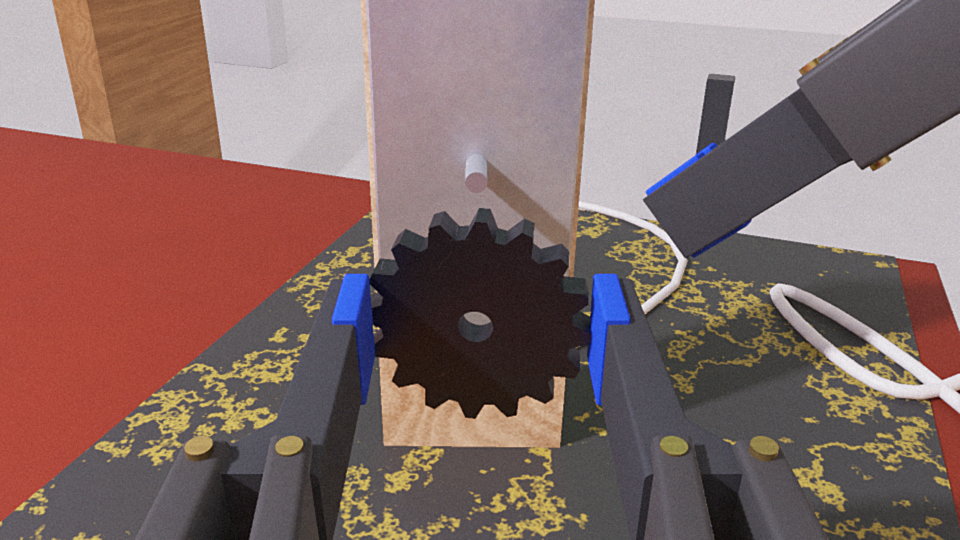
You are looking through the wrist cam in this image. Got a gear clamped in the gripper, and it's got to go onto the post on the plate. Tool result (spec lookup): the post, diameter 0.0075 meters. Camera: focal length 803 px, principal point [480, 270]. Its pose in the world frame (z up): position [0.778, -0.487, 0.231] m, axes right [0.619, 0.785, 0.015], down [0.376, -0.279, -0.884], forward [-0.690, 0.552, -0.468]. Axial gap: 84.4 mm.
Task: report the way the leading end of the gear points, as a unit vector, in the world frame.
[-0.71, 0.71, 0.00]
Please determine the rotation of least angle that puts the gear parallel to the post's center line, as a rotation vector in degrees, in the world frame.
[0, 0, 7]
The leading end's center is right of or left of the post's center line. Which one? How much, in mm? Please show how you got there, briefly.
Leading end at [479, 310], post at [476, 182]
Gap along the axis ≈ 84.4 mm
Pushed straight on, it lands at [479, 182]
Its miss has a component of 2.9 px right
Scale that way ≈ 2.96 px/mm
Offset = 2.9 / 2.96 = 1.0 mm
Answer: right, 1.0 mm
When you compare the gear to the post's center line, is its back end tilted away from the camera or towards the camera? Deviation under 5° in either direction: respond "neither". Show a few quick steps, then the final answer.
Leading end at [479, 310]
10 mm back along its center line: [474, 332]
If it were straight, that would be at [479, 332]
The difference has a component of 0.0 px away from the camera
At about 3.62 px/mm, that's 0.0 / 3.62 = 0.0 mm
Its back end leans asin(0.0 / 10) = 0° that way
Answer: neither
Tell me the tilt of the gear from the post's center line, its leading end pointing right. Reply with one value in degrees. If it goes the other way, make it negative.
7
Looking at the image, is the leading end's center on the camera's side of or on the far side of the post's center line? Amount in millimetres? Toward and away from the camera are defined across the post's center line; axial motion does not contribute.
camera's side, 0.2 mm
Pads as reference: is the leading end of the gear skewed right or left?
right
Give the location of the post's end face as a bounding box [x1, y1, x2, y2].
[465, 172, 487, 192]
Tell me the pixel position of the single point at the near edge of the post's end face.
[476, 172]
